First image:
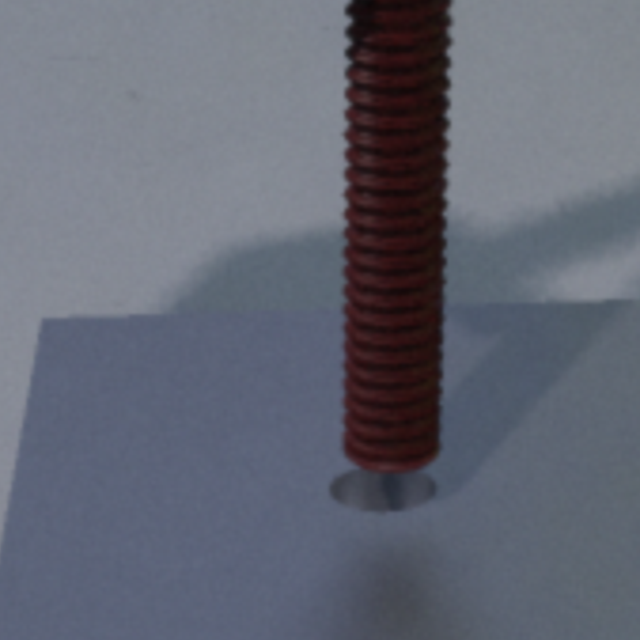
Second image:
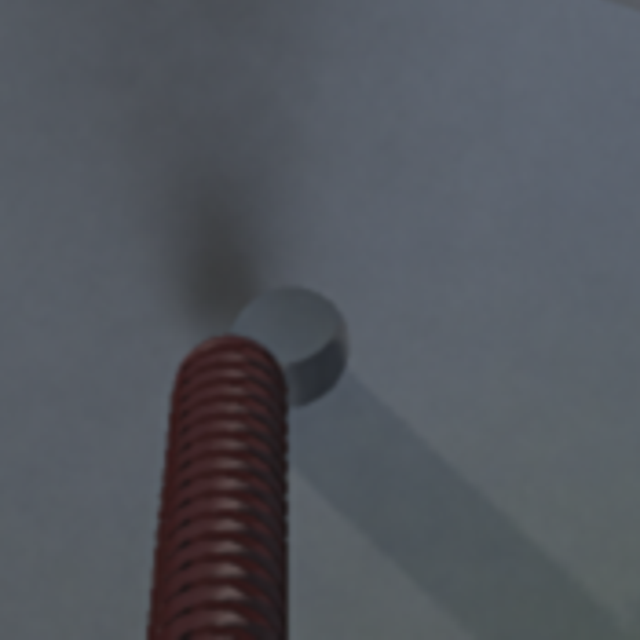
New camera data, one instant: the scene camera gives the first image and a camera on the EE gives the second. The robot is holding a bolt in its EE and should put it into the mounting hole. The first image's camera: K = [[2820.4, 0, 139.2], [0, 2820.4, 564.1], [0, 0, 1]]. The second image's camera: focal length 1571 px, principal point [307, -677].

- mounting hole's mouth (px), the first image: [383, 488]
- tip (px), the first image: [391, 452]
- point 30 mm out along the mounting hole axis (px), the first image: [379, 136]
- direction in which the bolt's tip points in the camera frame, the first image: [0.03, 0.86, 0.51]
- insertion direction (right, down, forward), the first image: [0.05, 0.89, 0.46]
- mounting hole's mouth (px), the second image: [288, 347]
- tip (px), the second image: [229, 388]
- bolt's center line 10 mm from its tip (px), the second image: [224, 500]
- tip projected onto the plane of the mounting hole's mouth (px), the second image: [227, 336]
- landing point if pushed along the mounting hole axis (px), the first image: [392, 512]
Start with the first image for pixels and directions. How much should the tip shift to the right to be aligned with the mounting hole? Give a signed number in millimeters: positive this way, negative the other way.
-1
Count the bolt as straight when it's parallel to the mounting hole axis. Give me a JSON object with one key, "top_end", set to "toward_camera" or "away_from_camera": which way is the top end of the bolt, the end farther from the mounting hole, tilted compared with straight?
{"top_end": "toward_camera"}
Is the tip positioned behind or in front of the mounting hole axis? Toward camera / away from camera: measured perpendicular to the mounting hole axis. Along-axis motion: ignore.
in front
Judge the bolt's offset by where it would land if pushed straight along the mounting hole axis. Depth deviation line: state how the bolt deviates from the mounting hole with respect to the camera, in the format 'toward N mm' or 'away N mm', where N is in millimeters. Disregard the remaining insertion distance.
toward 4 mm
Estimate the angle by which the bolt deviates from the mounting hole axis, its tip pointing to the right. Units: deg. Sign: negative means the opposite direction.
-1
